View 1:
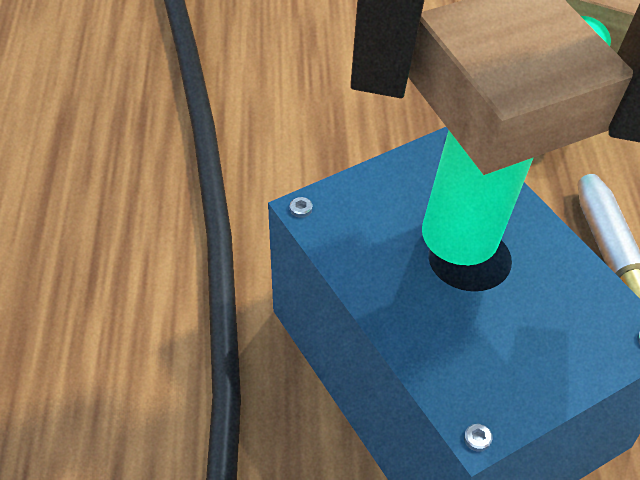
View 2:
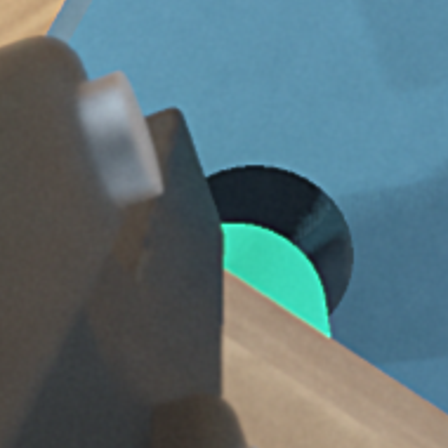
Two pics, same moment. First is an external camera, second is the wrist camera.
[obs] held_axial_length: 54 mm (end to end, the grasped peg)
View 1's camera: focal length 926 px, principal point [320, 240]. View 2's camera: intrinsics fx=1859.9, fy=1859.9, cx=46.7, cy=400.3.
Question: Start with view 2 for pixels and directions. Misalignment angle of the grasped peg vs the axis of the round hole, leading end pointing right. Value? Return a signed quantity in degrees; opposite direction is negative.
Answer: 0
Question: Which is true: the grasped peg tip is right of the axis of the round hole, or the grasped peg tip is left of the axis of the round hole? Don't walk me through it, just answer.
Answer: left
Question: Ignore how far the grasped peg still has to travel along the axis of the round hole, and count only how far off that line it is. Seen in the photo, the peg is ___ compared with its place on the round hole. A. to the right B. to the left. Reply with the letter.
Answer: B
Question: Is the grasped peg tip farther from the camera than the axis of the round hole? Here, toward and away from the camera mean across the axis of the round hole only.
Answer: yes
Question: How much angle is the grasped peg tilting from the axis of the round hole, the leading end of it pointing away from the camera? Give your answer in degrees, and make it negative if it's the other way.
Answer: 5
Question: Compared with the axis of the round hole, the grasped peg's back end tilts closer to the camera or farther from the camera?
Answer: closer
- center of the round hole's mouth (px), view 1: [470, 257]
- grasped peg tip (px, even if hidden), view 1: [459, 235]
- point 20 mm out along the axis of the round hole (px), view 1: [483, 195]
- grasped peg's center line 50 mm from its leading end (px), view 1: [518, 61]
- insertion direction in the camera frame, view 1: [-0.01, 0.63, 0.77]
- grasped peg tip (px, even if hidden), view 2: [231, 310]
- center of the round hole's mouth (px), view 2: [253, 259]
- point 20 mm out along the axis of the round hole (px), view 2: [253, 352]
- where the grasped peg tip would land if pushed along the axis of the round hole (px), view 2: [231, 296]
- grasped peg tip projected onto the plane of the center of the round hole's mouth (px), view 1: [458, 245]
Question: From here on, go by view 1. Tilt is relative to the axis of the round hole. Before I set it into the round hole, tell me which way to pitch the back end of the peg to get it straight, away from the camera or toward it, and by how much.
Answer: Away from the camera by 2°
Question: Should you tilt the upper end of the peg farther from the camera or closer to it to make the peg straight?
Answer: farther
